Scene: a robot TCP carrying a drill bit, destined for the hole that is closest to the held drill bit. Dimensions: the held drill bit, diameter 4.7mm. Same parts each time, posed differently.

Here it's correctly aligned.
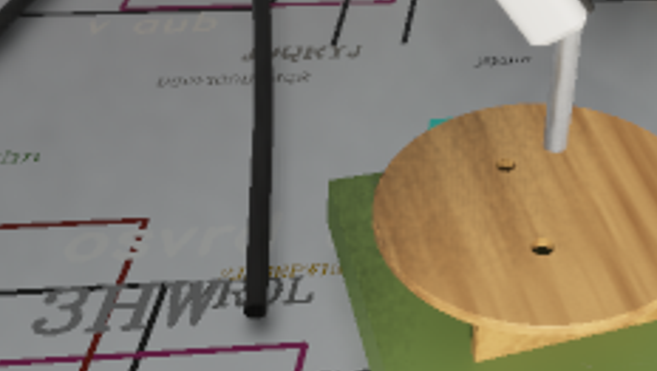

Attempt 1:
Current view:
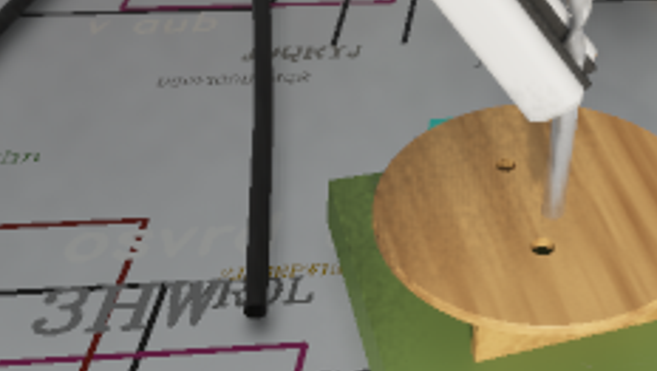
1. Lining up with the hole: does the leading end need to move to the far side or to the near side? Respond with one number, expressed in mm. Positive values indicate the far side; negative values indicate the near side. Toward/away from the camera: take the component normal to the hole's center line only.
1.6
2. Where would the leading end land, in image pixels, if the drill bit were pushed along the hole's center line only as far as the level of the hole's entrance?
(547, 252)
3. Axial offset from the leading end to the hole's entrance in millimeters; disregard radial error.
10.7 mm

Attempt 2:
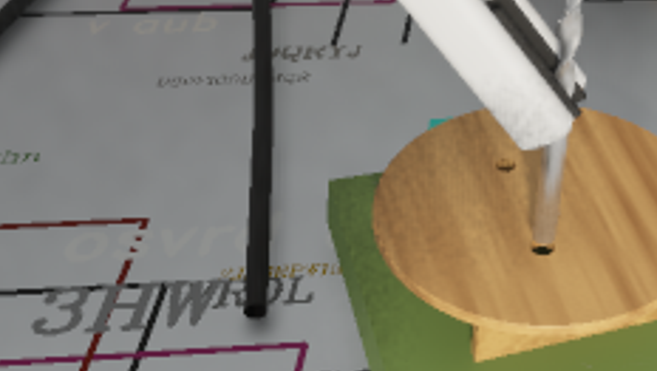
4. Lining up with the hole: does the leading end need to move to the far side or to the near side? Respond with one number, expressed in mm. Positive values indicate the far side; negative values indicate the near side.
0.0
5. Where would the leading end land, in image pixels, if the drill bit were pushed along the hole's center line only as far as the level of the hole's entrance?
(542, 246)
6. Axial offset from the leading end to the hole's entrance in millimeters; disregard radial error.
2.3 mm

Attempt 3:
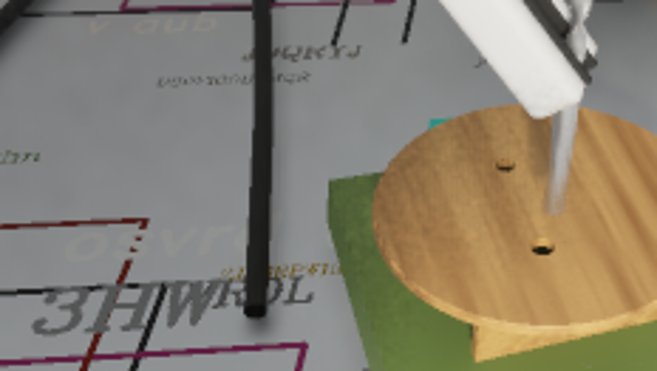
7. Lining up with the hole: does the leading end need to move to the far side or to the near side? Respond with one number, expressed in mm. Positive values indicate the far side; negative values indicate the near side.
-0.2
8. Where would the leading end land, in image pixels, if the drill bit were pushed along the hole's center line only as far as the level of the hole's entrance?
(549, 246)
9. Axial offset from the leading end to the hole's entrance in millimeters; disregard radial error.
10.1 mm

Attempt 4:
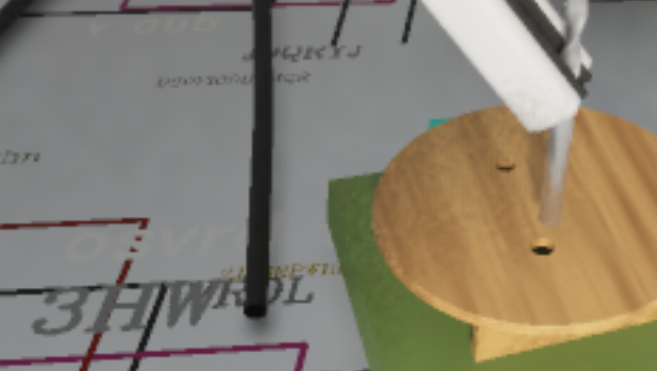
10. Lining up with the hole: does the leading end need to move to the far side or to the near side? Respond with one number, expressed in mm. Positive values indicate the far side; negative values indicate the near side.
-1.0
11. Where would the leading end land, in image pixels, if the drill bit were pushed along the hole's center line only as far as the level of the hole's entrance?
(546, 243)
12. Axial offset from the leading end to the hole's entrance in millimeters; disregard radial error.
6.4 mm

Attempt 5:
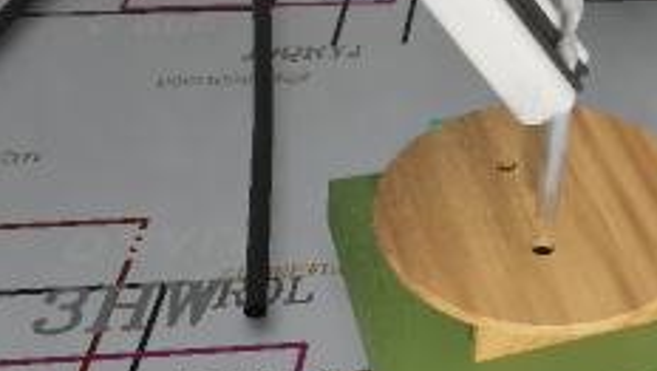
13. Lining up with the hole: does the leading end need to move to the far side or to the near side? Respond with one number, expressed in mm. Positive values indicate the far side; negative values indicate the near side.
-0.1
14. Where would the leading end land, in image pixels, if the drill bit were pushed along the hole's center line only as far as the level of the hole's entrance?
(542, 246)
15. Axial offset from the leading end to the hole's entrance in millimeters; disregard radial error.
8.1 mm

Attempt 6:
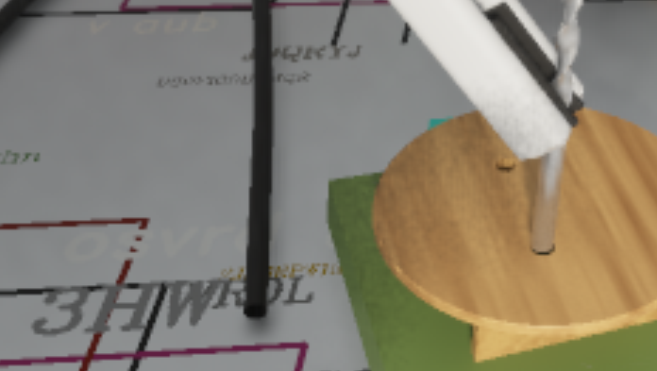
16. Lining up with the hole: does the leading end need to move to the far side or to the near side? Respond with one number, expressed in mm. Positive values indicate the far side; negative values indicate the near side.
0.0
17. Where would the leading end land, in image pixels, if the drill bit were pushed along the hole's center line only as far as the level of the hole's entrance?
(541, 246)
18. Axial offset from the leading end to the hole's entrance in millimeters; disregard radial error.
0.2 mm
